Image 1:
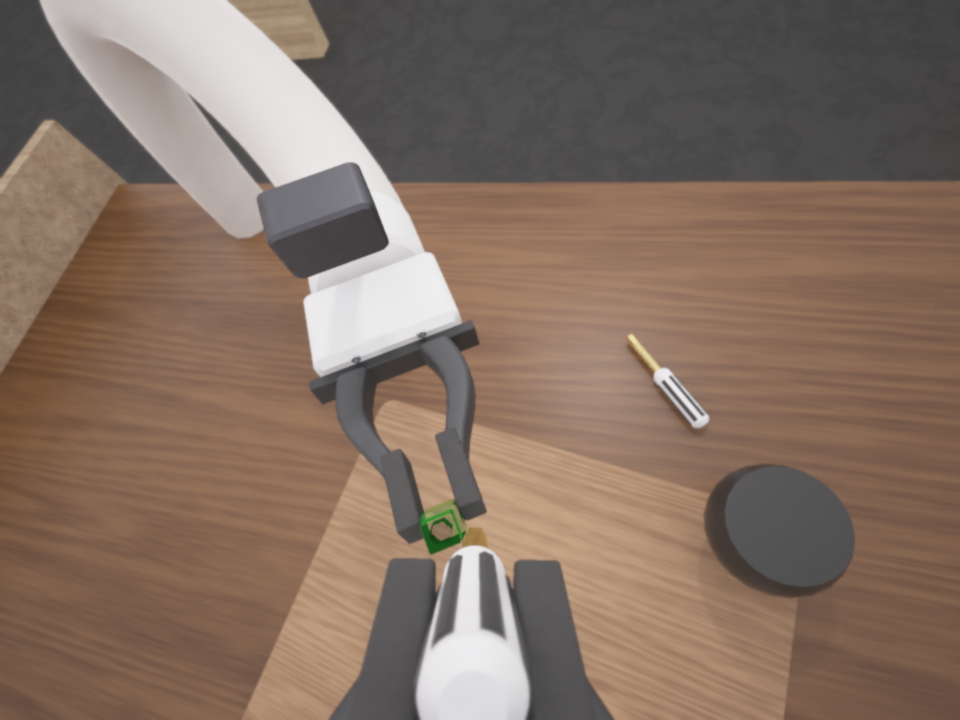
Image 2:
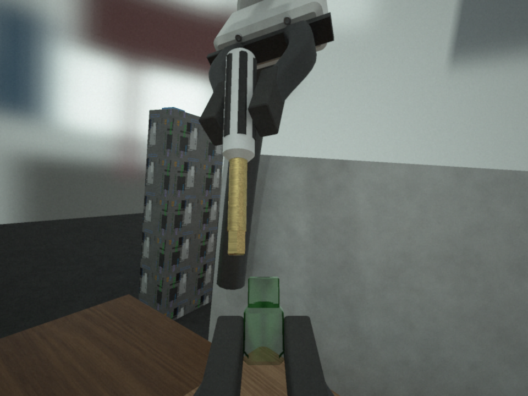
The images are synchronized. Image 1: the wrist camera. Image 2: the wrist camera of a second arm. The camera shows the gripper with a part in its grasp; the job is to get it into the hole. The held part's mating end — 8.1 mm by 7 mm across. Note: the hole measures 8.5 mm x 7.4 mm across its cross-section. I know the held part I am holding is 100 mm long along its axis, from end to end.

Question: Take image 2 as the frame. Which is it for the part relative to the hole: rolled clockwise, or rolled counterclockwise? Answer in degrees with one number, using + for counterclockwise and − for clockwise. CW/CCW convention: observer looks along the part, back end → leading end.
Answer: -22.1
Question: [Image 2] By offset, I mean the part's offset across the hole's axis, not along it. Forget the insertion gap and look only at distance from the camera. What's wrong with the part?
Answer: Too far from the camera.
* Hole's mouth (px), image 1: (440, 534)
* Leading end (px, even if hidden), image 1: (475, 537)
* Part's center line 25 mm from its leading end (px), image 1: (474, 556)
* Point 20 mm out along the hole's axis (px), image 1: (435, 547)
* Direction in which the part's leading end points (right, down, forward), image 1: [-0.01, 0.15, 0.99]
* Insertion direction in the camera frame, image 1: [-0.01, 0.15, 0.99]
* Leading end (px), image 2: (236, 254)
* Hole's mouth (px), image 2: (263, 277)
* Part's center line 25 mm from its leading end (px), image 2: (237, 197)
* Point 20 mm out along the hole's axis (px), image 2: (263, 227)
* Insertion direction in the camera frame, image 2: [0.00, 0.97, -0.23]
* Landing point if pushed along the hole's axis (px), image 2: (235, 276)
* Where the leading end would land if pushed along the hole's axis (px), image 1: (475, 532)
